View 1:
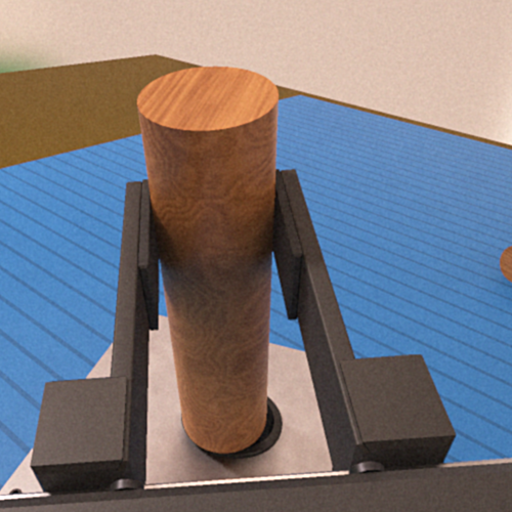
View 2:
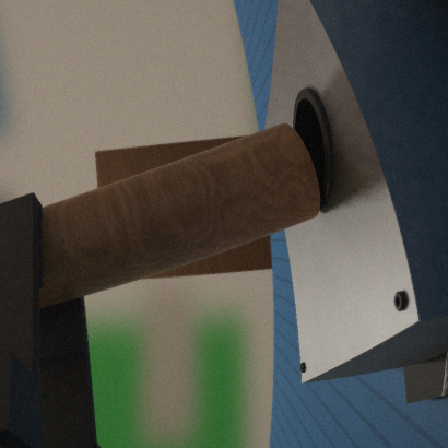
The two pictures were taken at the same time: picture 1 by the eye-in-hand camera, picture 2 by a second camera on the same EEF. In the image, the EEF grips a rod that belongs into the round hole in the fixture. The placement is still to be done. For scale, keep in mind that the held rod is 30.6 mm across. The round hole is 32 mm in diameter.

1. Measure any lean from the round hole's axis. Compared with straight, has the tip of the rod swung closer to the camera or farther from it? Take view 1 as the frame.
farther
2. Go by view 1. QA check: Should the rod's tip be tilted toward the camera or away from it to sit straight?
The tip should be tilted 13° toward the camera.
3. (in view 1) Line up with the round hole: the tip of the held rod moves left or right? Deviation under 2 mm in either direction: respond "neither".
Right
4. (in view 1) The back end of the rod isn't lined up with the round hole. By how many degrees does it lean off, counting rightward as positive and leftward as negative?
-6°
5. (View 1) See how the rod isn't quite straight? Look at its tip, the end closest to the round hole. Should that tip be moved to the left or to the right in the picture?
Left
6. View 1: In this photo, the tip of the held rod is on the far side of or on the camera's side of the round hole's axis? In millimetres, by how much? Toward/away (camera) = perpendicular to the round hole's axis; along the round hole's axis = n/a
5.4 mm to the camera's side
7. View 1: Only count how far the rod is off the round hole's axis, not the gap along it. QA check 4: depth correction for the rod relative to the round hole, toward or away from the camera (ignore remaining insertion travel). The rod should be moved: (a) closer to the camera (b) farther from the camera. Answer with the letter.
b
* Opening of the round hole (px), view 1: (232, 415)
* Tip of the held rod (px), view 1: (224, 415)
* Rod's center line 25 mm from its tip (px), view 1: (221, 372)
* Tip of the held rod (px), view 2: (297, 170)
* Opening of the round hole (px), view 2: (308, 149)
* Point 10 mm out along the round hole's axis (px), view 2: (279, 152)
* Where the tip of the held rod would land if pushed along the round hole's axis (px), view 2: (311, 169)
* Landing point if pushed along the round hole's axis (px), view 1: (222, 424)
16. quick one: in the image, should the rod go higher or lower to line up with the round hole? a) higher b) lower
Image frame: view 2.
a
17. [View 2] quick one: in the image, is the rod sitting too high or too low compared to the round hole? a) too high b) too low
b
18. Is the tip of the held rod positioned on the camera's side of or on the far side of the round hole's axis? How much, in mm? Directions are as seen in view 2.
1.4 mm to the camera's side
